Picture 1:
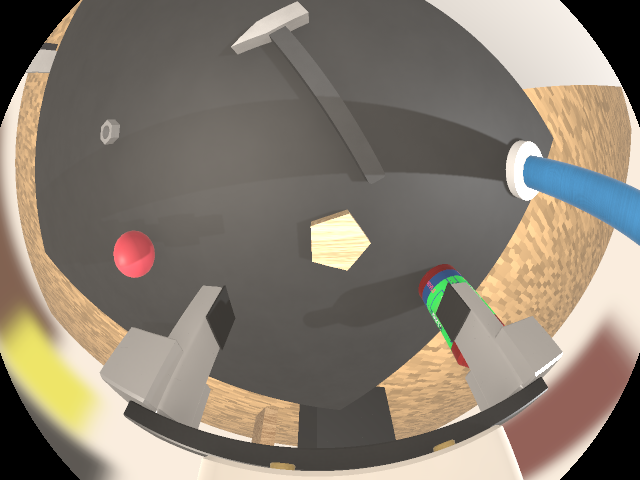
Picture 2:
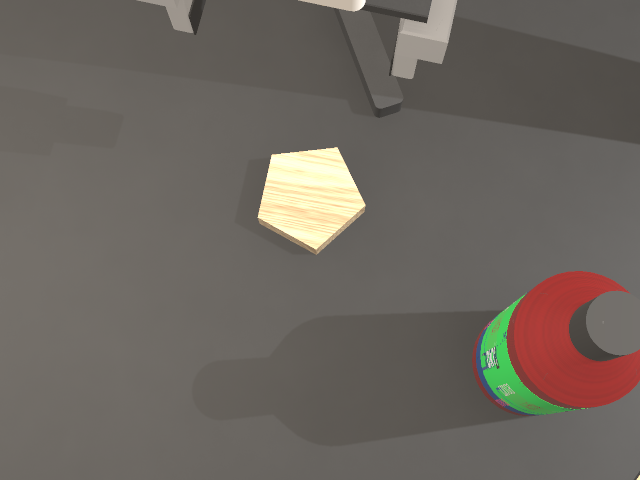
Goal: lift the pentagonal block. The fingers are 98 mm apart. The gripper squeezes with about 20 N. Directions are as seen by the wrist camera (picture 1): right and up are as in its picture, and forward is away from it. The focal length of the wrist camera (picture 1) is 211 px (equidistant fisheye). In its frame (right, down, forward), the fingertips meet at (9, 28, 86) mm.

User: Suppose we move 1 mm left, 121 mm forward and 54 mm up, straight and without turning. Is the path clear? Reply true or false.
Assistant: true

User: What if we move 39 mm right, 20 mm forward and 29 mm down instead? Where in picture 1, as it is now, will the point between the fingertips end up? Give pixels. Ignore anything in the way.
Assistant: (402, 339)

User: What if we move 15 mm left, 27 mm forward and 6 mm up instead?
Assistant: (309, 281)

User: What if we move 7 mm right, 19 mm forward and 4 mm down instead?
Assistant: (351, 302)

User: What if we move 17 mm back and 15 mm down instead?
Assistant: (344, 358)
